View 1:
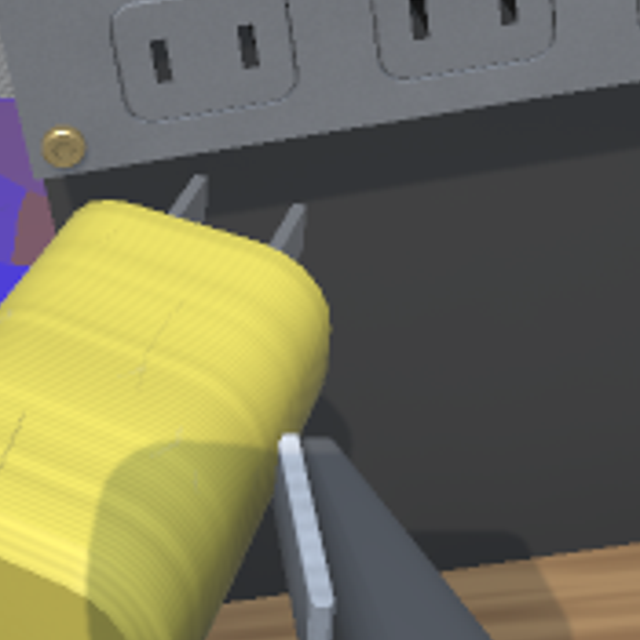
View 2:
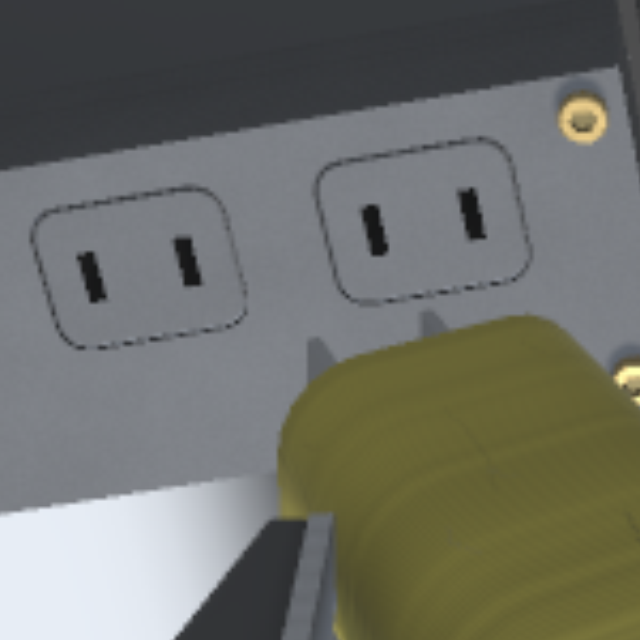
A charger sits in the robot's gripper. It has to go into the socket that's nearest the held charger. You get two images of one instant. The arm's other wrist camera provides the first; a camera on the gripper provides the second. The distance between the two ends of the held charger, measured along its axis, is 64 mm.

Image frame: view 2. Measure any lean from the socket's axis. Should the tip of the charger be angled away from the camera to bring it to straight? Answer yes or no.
no
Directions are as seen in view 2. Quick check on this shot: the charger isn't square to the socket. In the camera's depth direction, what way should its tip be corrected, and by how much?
Toward the camera, 8°
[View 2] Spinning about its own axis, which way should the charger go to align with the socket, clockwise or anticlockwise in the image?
It should go anticlockwise.
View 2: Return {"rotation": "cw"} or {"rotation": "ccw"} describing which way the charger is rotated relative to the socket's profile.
{"rotation": "cw"}
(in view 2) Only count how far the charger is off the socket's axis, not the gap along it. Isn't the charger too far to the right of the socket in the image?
No
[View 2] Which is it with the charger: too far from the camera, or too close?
Too close to the camera, 2.2 mm.
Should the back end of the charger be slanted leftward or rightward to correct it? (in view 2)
It should be slanted leftward.
